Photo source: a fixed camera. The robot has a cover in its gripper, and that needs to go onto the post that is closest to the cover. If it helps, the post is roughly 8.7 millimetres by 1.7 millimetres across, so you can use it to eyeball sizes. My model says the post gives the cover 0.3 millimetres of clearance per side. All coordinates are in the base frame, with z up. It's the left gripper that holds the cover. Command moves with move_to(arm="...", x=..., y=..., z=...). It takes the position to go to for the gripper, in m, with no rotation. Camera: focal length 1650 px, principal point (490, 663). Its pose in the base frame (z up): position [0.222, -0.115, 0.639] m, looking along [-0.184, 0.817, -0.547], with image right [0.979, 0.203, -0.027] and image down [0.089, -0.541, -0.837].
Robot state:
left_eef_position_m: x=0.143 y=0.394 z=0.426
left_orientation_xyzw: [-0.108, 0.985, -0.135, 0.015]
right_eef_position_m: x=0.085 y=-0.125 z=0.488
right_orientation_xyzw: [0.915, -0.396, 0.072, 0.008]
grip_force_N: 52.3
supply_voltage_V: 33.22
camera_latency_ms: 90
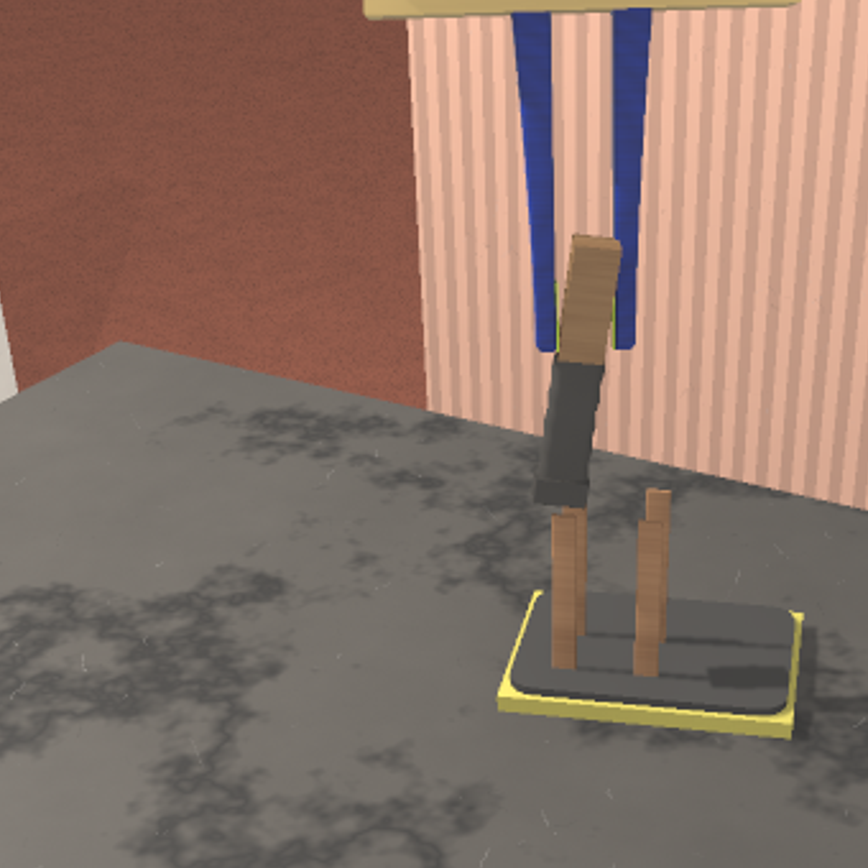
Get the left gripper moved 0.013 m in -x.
move_to(arm="left", x=0.130, y=0.394, z=0.426)

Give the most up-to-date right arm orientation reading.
[0.915, -0.396, 0.072, 0.008]
